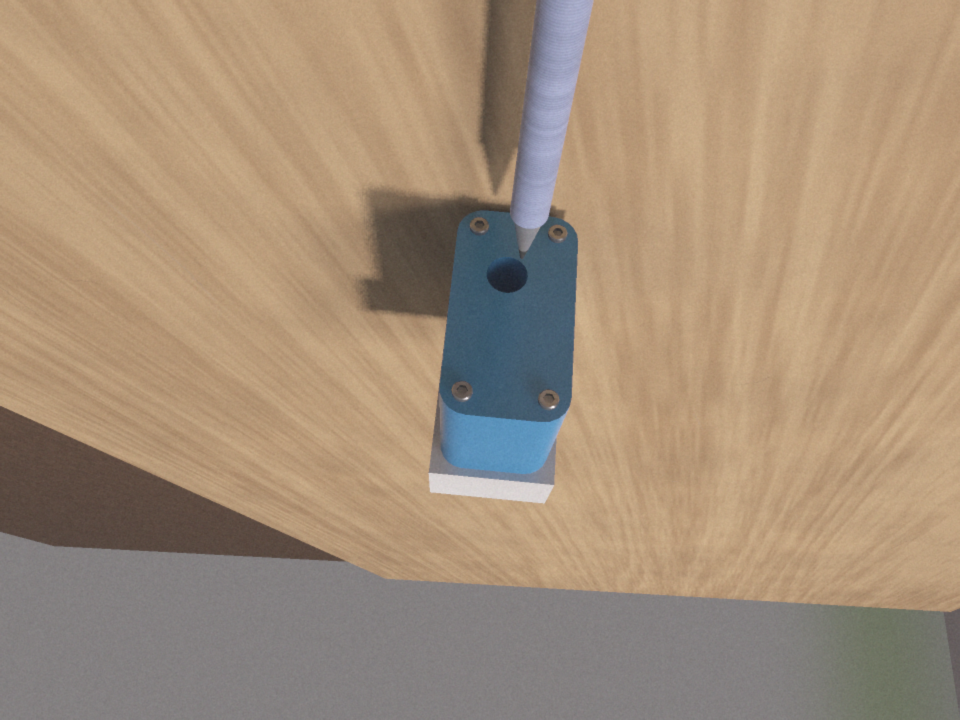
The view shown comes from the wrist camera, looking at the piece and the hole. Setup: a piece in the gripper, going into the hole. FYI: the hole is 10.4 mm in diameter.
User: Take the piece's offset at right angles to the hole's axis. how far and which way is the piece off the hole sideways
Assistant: 3 mm right
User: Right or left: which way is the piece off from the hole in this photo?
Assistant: It's off to the right.
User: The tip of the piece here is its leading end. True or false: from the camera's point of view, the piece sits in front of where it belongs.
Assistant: False
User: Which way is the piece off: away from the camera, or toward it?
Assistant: away
